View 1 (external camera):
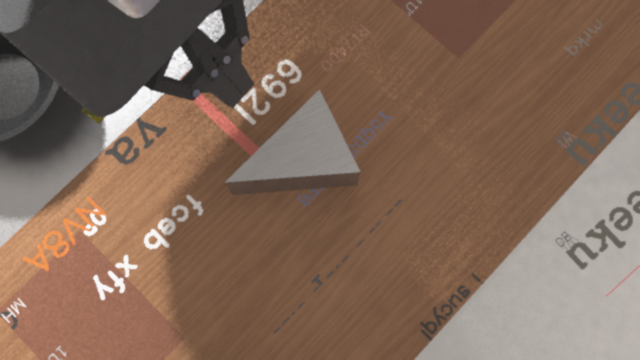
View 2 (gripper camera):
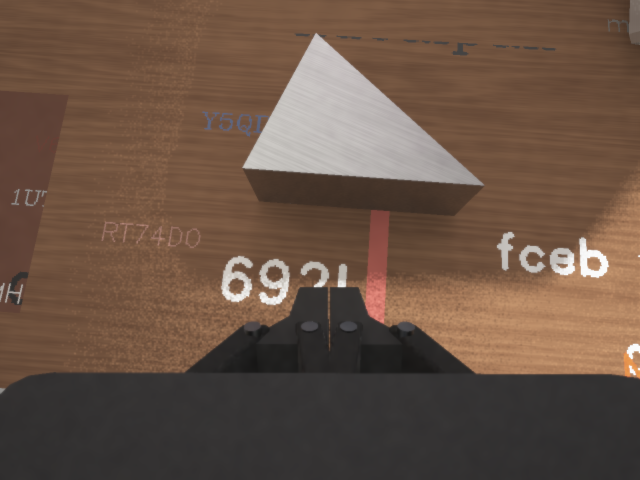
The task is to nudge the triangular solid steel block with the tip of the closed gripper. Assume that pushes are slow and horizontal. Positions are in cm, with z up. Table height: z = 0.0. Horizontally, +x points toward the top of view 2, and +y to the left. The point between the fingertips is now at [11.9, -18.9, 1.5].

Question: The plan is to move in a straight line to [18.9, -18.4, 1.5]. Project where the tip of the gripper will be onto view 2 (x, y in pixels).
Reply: [311, 108]

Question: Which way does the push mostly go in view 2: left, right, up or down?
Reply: up

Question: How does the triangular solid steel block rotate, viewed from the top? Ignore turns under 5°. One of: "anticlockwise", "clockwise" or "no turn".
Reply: clockwise

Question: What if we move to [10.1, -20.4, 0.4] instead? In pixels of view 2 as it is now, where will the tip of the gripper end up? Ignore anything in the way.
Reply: [371, 357]

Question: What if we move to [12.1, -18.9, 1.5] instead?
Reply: [328, 296]

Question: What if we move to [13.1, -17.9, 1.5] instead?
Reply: [297, 266]

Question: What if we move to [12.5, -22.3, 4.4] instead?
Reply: [455, 270]
